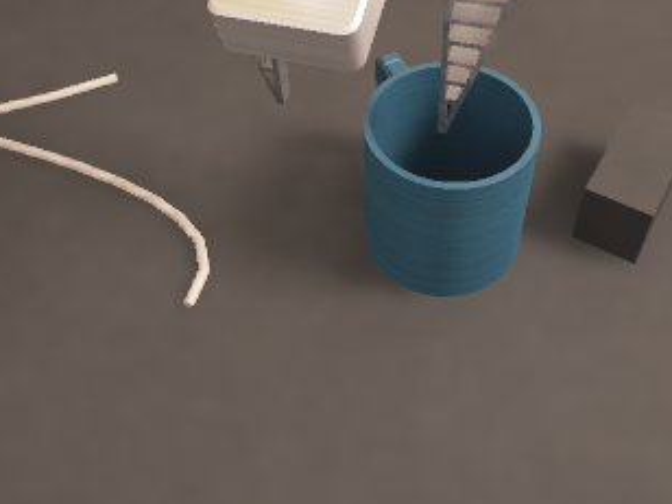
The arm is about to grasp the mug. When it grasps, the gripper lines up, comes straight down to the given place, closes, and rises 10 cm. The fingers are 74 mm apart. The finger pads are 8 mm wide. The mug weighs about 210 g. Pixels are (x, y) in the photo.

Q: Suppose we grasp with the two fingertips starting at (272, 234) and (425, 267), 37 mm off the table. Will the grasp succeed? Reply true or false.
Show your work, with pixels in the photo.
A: Way in: clear.
Between the pads: nothing. They close 5 mm to the side of it.
Answer: false
